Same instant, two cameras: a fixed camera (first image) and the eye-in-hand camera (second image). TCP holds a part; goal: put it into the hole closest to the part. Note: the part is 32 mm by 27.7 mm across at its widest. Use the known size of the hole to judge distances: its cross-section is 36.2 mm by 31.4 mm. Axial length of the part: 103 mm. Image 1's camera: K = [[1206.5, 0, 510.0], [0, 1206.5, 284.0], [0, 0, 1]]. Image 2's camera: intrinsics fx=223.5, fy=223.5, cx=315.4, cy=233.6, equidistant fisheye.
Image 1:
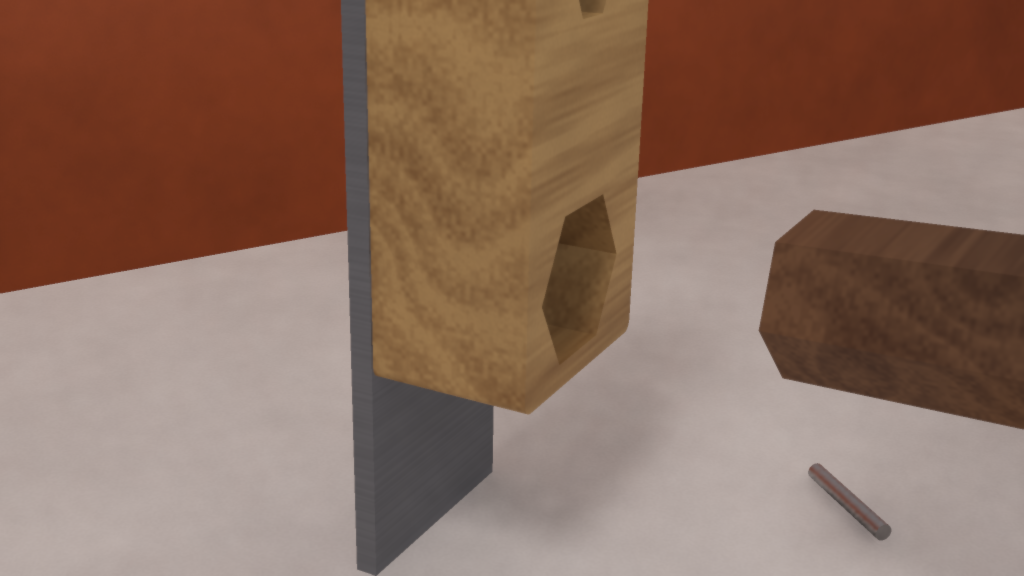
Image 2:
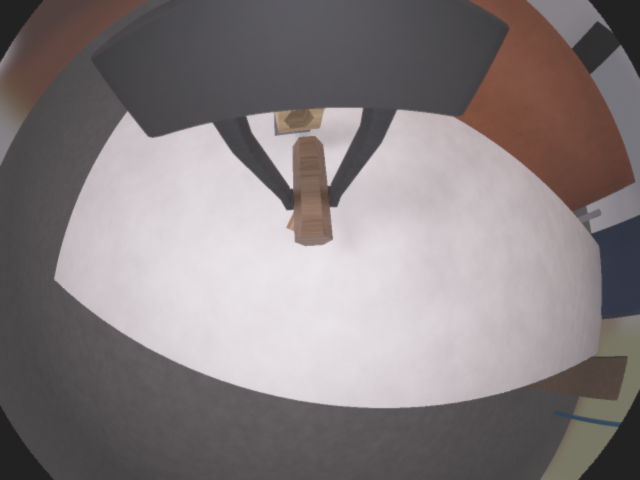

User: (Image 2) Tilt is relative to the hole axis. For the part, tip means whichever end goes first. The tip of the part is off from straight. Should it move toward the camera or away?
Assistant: toward
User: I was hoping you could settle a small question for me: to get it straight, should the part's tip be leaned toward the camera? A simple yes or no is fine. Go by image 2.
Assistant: Yes
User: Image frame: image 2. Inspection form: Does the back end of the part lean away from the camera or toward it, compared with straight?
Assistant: The back end leans 7.5° toward the camera.
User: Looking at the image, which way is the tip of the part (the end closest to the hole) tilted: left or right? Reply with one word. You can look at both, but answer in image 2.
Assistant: right
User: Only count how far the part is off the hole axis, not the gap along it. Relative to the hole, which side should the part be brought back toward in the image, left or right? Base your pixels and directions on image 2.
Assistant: Left
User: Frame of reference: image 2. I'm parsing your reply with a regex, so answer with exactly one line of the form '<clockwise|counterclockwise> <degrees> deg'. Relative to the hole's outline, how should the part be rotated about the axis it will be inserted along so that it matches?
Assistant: clockwise 8.0 deg
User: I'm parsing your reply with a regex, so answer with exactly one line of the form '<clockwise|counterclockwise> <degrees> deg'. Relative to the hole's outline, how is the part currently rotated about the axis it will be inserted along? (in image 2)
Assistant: counterclockwise 8.0 deg
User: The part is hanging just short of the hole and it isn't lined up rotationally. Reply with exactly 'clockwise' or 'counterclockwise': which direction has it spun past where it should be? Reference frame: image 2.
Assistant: counterclockwise
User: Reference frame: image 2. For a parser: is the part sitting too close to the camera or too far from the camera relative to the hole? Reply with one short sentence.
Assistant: It is too close to the camera.
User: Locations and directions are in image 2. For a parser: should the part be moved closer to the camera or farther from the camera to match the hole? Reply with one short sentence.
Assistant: It should be moved farther from the camera.
